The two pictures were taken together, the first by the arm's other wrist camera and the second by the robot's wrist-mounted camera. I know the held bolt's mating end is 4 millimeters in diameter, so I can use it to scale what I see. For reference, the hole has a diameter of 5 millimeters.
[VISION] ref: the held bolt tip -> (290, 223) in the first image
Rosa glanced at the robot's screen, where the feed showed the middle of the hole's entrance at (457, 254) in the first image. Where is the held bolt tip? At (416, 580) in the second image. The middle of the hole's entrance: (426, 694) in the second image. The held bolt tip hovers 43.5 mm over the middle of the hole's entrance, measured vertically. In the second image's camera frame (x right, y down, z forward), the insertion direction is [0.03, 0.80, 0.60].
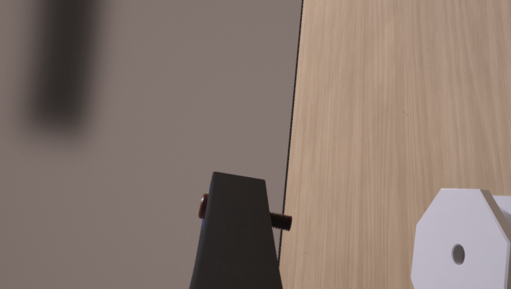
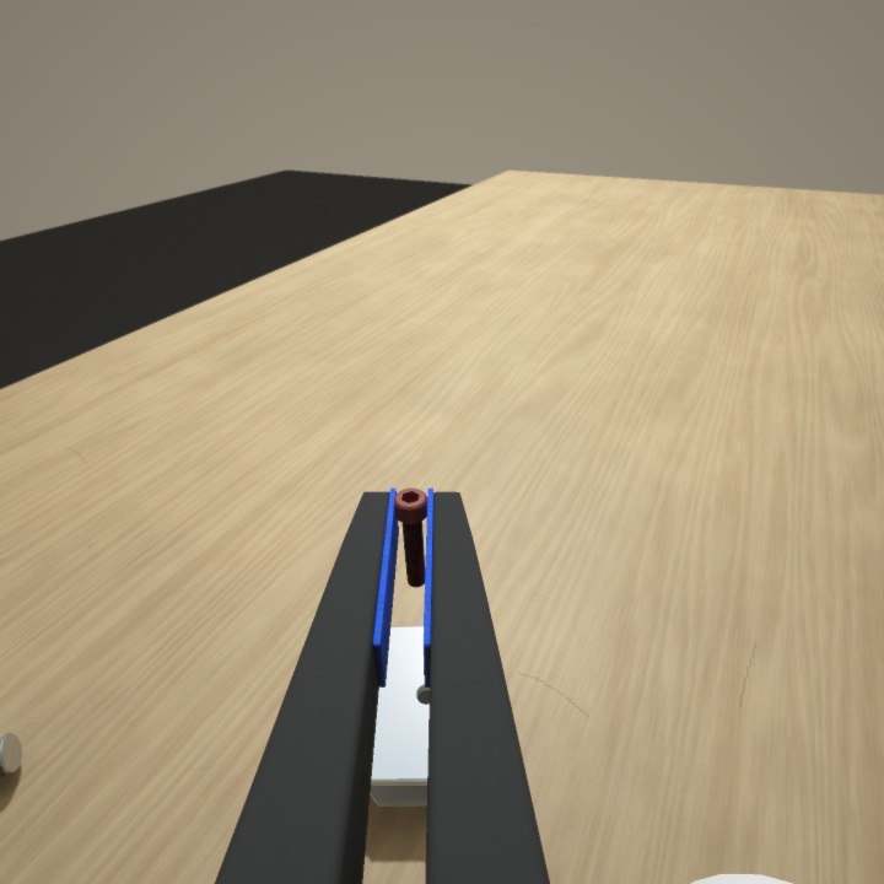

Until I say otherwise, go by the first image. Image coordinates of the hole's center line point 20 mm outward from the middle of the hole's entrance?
(382, 243)
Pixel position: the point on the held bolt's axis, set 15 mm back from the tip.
(230, 211)
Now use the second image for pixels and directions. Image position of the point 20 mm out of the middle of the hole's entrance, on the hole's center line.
(422, 651)
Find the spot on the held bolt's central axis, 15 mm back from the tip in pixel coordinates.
(412, 527)
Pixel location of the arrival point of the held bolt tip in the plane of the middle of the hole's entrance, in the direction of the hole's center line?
(426, 686)
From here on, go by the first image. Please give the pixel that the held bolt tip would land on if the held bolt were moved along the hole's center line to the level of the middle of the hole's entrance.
(455, 248)
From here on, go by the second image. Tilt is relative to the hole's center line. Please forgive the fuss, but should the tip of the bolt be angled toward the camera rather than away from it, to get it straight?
No
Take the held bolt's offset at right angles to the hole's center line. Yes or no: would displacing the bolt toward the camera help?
Yes
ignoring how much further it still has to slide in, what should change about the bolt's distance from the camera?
make it closer
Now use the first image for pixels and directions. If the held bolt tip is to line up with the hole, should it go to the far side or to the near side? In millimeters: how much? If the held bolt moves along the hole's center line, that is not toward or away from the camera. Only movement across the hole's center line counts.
1.3 mm to the near side
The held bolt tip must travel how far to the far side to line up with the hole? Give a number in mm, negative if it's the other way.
-1.3
